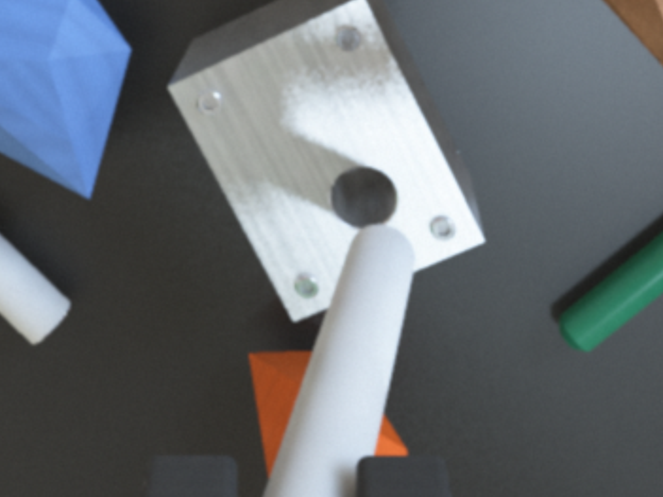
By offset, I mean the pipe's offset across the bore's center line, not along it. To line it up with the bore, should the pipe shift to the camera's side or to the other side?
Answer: the camera's side
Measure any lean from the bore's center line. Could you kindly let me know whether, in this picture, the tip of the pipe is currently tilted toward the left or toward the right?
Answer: The tip is tilted toward the right.
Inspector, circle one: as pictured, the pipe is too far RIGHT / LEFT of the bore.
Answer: Right
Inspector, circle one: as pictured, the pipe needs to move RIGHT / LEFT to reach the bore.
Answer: Left
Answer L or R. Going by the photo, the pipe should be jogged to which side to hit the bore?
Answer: L
